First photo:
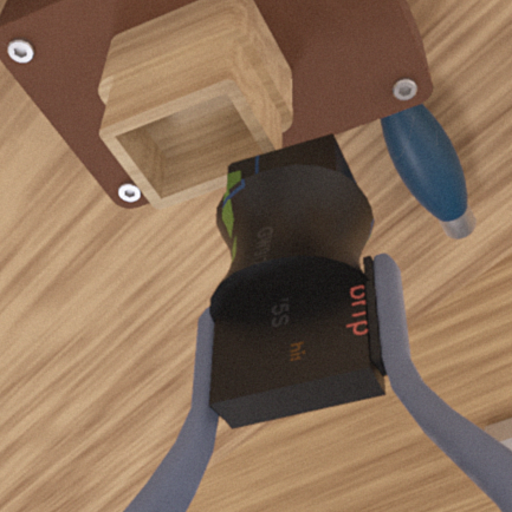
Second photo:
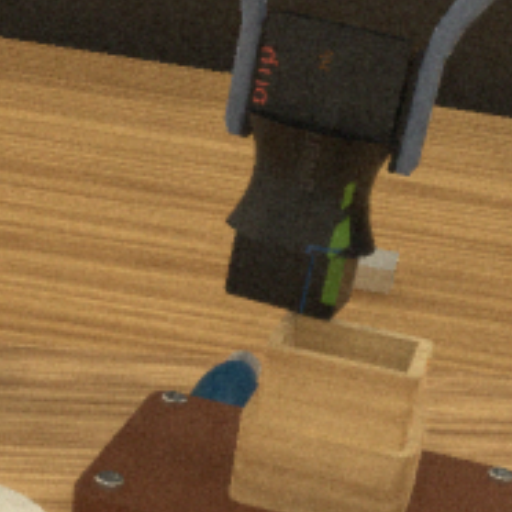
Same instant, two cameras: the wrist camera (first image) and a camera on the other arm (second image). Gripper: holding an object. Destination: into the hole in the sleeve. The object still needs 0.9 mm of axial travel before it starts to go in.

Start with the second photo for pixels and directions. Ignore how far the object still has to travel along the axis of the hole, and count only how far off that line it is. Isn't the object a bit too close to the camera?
No
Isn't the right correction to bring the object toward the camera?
Yes
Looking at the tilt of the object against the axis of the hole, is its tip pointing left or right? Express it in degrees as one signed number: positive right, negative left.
-3
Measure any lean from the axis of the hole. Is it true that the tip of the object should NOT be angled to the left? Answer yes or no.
yes
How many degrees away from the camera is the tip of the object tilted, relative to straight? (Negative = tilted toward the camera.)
-4°
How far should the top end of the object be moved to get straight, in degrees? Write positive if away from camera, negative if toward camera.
-4°
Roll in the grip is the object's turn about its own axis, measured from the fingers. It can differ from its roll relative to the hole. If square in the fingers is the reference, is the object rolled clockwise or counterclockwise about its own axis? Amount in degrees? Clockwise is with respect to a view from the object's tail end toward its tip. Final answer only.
4° clockwise
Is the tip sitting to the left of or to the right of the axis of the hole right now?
left
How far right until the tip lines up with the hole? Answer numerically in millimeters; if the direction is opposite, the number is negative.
12
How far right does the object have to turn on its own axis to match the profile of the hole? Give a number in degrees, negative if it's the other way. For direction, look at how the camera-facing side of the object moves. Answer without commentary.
3
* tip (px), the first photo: (294, 173)
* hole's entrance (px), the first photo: (192, 148)
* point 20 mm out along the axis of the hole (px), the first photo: (182, 227)
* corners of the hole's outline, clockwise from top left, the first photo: (114, 136), (226, 92), (267, 159), (161, 198)
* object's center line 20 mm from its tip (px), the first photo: (296, 260)
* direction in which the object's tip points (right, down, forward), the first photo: [-0.04, -0.72, 0.69]
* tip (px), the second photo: (286, 299)
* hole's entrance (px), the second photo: (351, 343)
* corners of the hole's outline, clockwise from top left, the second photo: (299, 315), (419, 342), (407, 372), (279, 344)
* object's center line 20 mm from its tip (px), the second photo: (311, 185)
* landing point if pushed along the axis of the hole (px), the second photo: (286, 304)
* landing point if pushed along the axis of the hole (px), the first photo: (294, 170)
